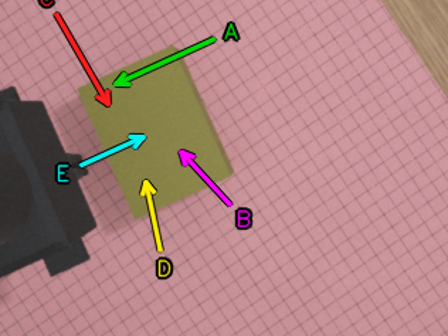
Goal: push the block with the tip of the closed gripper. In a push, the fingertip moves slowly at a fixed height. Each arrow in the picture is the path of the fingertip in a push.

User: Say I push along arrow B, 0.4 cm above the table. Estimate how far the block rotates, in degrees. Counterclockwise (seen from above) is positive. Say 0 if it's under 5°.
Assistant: 0
